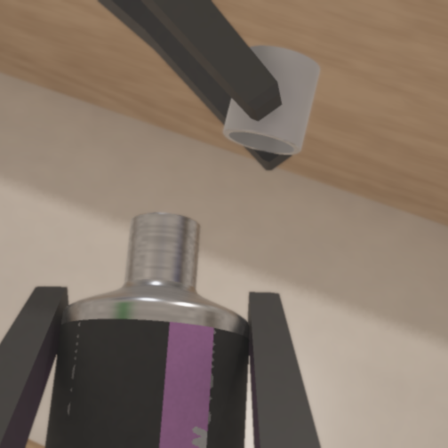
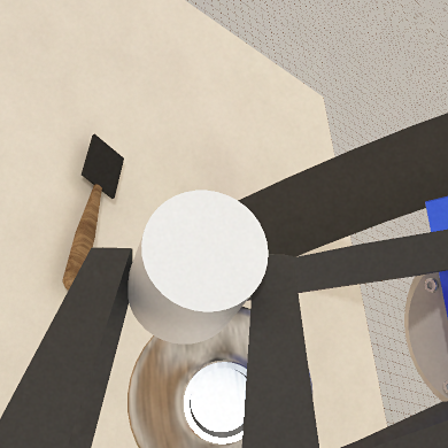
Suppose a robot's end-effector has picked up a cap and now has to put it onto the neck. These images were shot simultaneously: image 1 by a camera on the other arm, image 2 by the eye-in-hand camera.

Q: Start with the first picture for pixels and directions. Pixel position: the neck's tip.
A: [165, 223]
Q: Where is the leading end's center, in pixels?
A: [261, 142]
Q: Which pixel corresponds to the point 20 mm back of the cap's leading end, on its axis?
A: [279, 67]
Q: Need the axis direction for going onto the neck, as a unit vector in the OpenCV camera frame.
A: [-0.06, 0.95, -0.30]
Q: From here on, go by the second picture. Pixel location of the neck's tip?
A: [223, 402]
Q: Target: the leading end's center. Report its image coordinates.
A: [183, 288]
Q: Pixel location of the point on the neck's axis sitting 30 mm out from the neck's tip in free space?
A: [227, 410]
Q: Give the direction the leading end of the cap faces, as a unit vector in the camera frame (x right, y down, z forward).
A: [-0.28, 0.41, 0.86]
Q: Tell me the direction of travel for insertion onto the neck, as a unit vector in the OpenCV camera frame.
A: [-0.11, 0.22, 0.97]
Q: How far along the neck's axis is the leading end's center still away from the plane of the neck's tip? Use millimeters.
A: 24.2 mm
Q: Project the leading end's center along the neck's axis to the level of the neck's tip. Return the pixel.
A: [186, 297]
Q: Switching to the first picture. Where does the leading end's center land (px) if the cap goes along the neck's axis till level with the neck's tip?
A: [257, 234]
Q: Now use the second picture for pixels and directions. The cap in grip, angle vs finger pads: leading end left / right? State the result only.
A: Left
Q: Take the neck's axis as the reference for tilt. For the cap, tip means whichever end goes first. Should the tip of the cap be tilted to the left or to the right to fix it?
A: The tip should be tilted to the right.
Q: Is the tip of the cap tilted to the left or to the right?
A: The tip is tilted to the left.
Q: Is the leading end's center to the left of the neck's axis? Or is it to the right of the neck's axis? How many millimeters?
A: Left, 8.1 mm
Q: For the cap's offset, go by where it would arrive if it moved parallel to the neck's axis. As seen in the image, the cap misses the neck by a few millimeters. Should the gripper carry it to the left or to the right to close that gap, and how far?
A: To the right, 8.1 mm
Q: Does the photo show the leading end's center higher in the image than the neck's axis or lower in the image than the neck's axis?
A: Higher
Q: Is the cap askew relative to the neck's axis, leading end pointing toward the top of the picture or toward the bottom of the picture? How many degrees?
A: Down, 12.3 degrees
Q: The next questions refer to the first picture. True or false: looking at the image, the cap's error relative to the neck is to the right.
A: True
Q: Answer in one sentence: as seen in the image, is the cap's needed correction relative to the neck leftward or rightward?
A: Its needed correction is leftward.
